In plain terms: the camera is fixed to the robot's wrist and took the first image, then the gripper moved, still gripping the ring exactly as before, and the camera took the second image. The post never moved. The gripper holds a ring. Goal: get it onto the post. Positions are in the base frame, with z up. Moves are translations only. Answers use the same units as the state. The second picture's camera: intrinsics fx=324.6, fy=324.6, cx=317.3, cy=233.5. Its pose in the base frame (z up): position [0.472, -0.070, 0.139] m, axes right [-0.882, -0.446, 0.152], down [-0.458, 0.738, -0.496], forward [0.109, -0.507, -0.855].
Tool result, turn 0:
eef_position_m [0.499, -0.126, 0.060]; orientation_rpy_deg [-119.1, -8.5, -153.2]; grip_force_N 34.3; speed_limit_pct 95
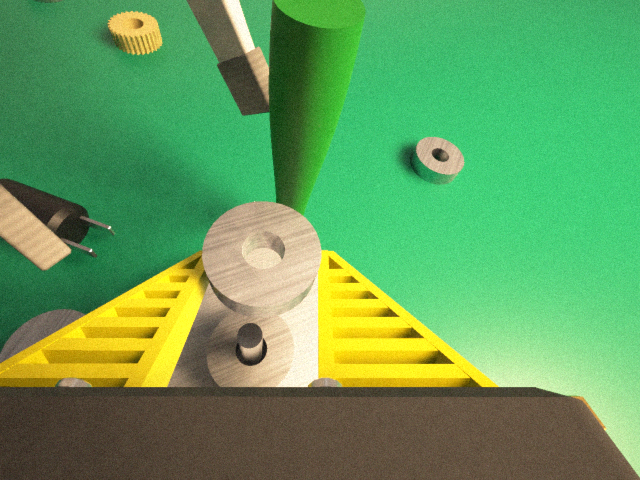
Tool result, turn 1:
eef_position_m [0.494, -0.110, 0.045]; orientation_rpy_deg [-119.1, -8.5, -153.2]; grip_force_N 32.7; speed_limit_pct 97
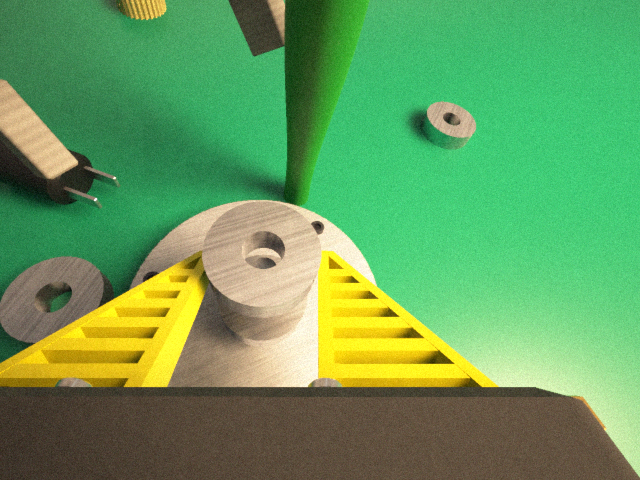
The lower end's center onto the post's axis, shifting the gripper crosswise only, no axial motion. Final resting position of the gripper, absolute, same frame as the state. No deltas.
[0.493, -0.109, 0.045]
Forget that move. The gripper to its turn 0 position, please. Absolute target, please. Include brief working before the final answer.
Now at [0.494, -0.110, 0.045]
Move by [0.005, -0.016, 0.015]
x: 0.494 + 0.005 = 0.499
y: -0.110 - 0.016 = -0.126
z: 0.045 + 0.015 = 0.060
Final answer: [0.499, -0.126, 0.060]
